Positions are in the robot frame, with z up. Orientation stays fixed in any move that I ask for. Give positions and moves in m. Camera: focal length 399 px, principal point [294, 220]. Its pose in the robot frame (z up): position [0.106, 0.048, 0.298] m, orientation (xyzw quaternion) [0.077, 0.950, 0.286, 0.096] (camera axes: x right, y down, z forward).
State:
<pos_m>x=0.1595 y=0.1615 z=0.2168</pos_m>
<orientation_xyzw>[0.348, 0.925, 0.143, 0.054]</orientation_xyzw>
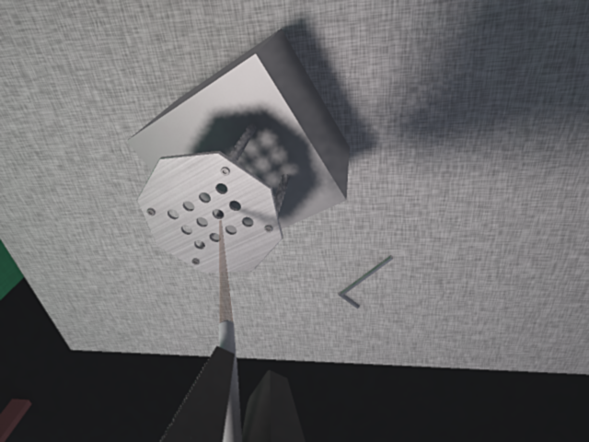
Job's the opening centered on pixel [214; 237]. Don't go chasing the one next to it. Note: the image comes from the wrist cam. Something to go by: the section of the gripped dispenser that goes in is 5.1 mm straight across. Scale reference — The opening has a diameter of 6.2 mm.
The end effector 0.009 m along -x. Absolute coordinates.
x=0.1505 y=0.1615 z=0.2168
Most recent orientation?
[0.348, 0.925, 0.143, 0.054]
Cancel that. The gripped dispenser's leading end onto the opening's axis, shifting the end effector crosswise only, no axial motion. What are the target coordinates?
x=0.1719 y=0.1786 z=0.2168
